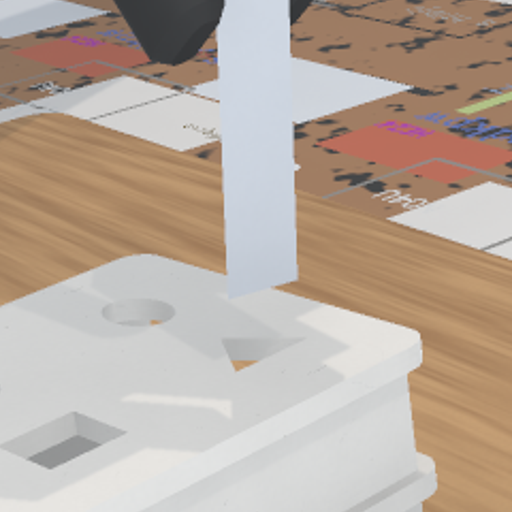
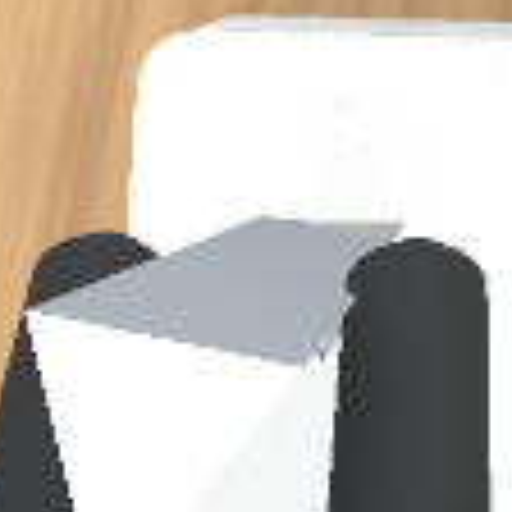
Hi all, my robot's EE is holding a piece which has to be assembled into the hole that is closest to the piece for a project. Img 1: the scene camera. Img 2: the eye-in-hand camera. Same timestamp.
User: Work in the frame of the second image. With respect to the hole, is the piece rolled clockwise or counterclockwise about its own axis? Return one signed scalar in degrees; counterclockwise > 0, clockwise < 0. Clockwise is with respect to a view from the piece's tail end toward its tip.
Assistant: -10
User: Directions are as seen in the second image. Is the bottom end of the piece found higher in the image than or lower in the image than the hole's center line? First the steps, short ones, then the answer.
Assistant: Tip at (321, 271), hole at (326, 267)
Gap along the axis ≈ 9.4 mm
Pushed straight in, it lands at (328, 249)
Its miss has a component of 18.4 px up in the image
Scale that way ≈ 13.96 px/mm
Offset = 18.4 / 13.96 = 1.3 mm
=> Higher
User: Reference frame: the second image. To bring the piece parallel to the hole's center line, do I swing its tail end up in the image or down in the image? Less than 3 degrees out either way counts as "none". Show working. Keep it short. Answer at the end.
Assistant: Tip at (321, 271)
50 mm back along its center line: (211, 367)
If it were straight, that would be at (256, 482)
The difference has a component of 114.5 px up in the image
At about 25.22 px/mm, that's 114.5 / 25.22 = 4.5 mm
Its tail end leans asin(4.5 / 50) = 5° that way, so its tip points down in the image
=> Down
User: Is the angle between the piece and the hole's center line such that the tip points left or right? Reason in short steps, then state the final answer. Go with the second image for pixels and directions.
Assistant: Tip at (321, 271)
50 mm back along its center line: (211, 367)
If it were straight, that would be at (256, 482)
The difference has a component of 49.0 px left
At about 23.65 px/mm, that's 49.0 / 23.65 = 2.1 mm
Its tail end leans asin(2.1 / 50) = 2° that way, so its tip points right
=> Right
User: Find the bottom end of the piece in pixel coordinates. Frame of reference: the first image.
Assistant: (251, 282)
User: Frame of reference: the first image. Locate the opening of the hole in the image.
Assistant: (254, 349)
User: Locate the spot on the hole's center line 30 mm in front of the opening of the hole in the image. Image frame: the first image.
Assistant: (223, 122)
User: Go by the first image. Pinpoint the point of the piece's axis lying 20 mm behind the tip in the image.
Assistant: (245, 129)
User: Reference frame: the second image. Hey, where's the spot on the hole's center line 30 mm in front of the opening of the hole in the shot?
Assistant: (299, 358)
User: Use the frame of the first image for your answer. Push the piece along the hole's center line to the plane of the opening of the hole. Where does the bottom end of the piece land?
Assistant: (260, 351)
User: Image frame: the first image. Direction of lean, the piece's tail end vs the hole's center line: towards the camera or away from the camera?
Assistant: Towards
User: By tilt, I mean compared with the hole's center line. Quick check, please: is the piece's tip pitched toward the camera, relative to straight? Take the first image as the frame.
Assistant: No
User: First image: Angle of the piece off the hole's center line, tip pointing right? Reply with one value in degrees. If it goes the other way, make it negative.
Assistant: -5
